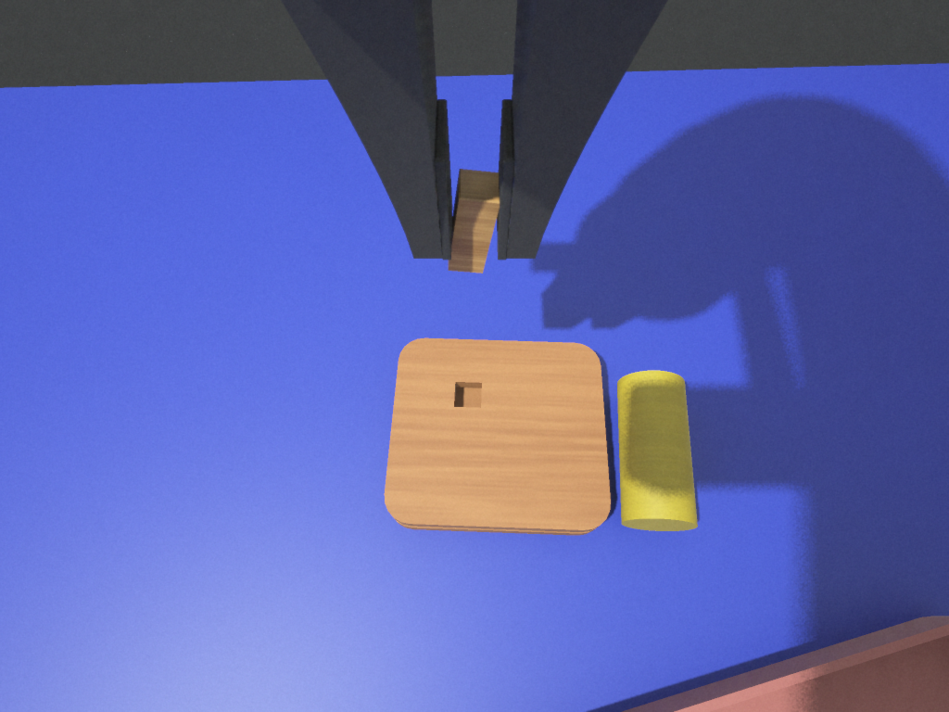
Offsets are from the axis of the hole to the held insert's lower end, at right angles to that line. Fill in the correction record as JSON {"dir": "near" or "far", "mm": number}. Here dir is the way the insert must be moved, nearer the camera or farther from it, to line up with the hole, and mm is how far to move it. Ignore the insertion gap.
{"dir": "near", "mm": 7.3}

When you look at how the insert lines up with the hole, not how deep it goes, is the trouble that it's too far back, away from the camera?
Yes

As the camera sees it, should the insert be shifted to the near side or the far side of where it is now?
the near side

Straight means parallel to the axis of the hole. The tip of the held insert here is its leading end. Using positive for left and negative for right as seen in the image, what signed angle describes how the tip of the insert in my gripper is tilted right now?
7.6°

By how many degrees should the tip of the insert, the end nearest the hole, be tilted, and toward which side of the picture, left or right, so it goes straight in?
7.6° to the right
